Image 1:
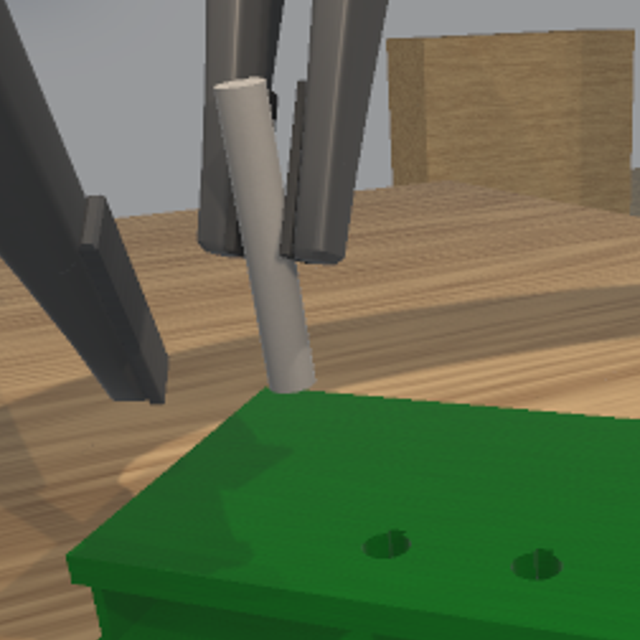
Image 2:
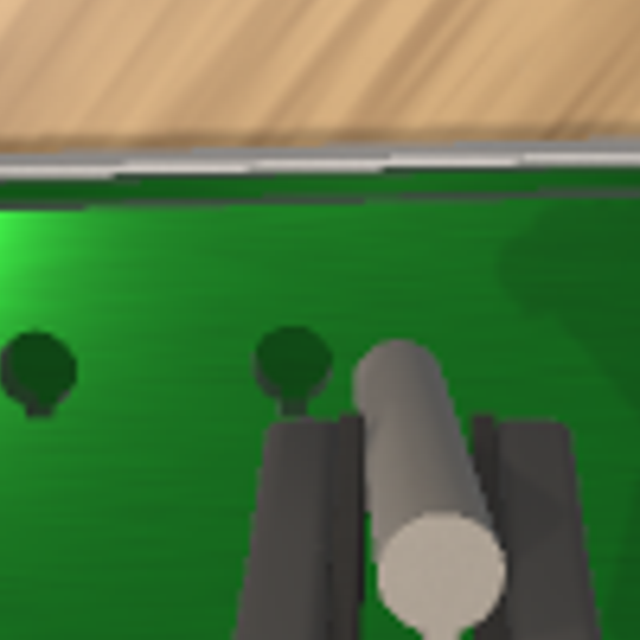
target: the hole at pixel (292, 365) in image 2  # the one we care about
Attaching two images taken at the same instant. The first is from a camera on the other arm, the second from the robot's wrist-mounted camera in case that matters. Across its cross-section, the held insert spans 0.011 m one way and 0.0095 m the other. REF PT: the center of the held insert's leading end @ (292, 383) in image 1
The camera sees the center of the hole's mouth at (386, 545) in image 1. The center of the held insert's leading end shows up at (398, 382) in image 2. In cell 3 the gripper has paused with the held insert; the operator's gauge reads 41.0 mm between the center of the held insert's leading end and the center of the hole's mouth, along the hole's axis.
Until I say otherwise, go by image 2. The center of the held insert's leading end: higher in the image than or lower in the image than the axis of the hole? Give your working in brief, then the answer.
Tip at (398, 382), hole at (292, 365)
Gap along the axis ≈ 41.0 mm
Pushed straight in, it lands at (393, 303)
Its miss has a component of 62.8 px up in the image
Scale that way ≈ 7.4 px/mm
Offset = 62.8 / 7.4 = 8.5 mm
Final answer: Higher
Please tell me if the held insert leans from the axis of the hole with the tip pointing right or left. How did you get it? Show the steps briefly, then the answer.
Tip at (398, 382)
50 mm back along its center line: (432, 533)
If it were straight, that would be at (406, 541)
The difference has a component of 25.0 px right
At about 12.53 px/mm, that's 25.0 / 12.53 = 2.0 mm
Its back end leans asin(2.0 / 50) = 2° that way, so its tip points left
Final answer: Left
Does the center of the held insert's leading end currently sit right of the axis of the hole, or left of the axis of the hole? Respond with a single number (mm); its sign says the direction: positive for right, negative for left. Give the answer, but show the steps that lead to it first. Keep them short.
Tip at (398, 382), hole at (292, 365)
Gap along the axis ≈ 41.0 mm
Pushed straight in, it lands at (393, 303)
Its miss has a component of 101.2 px right
Scale that way ≈ 7.6 px/mm
Offset = 101.2 / 7.6 = 13.3 mm
Final answer: +13.3
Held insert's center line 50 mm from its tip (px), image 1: (248, 135)
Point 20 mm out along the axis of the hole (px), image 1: (378, 464)
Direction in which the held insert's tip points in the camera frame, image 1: [0.11, 0.90, 0.42]
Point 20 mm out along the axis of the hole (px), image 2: (284, 405)
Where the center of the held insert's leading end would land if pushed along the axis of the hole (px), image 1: (314, 556)
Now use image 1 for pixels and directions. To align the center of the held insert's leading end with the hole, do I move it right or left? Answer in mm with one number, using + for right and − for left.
+15.8
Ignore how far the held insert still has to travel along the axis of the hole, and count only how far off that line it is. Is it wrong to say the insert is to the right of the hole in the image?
Yes
